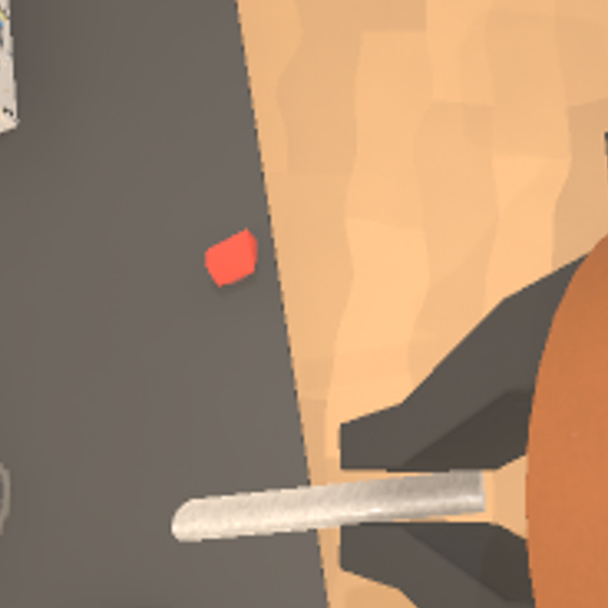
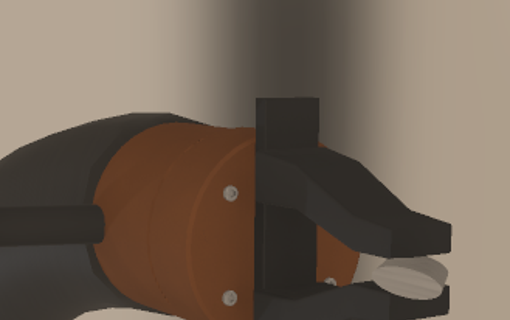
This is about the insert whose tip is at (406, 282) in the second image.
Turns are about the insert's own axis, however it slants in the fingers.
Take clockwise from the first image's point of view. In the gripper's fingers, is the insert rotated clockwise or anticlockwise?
anticlockwise
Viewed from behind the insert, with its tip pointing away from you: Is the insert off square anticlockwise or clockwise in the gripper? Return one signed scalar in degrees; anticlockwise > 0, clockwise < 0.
12
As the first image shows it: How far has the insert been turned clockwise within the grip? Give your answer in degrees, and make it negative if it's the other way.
-12
